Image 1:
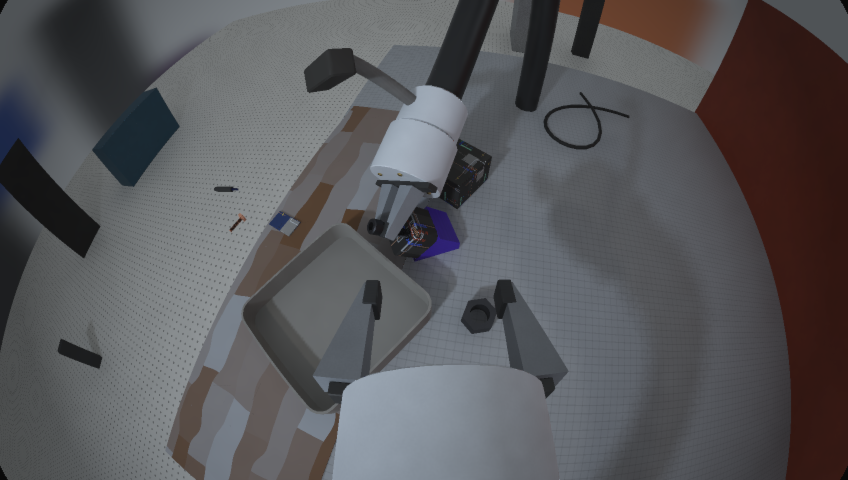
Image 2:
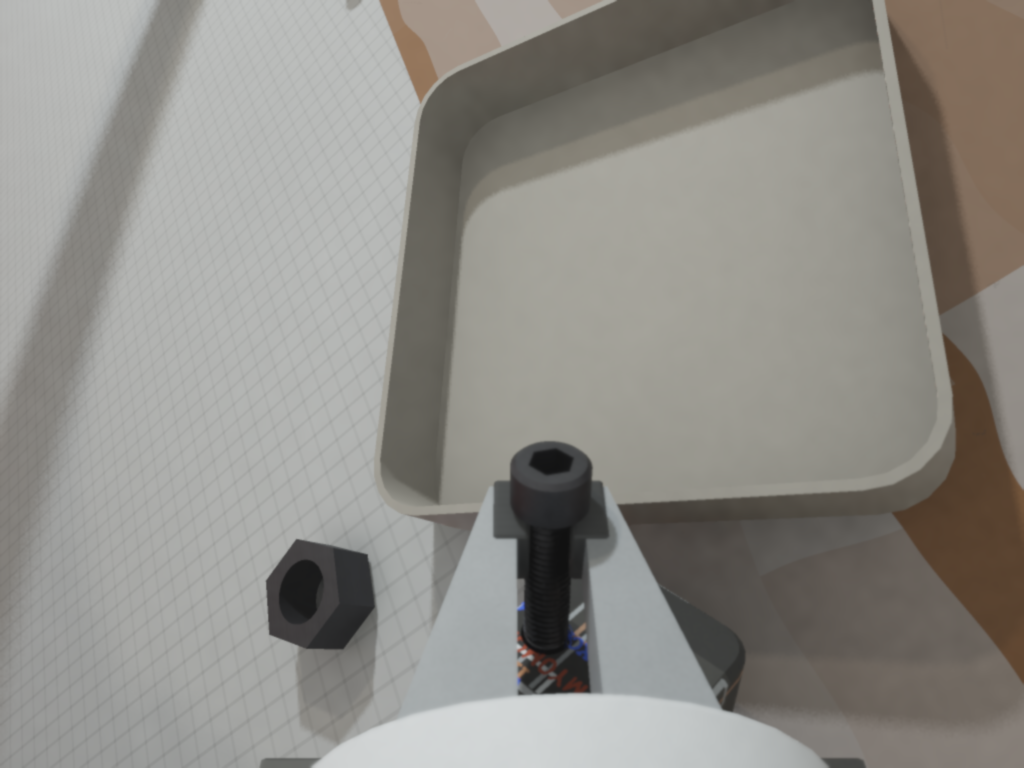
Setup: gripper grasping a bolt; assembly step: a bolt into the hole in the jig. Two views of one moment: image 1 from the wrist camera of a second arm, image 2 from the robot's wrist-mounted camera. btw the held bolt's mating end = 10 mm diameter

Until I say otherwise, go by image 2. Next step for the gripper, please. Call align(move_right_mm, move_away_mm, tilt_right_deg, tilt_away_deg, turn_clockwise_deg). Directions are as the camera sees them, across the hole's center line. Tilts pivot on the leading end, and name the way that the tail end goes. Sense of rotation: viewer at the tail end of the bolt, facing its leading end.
align(0.1, 0.1, 0, 0, 0)
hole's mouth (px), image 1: (407,233)
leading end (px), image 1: (407,233)
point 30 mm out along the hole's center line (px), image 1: (384,229)
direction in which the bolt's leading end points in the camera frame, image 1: [0.72, 0.14, 0.68]
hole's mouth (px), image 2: (546,633)
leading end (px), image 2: (545,633)
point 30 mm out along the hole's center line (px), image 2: (550,528)
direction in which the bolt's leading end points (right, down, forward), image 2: [0.00, 0.87, 0.50]
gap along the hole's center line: 0.2 mm
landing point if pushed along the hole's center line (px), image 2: (545,633)
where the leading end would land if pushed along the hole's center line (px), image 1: (407,233)
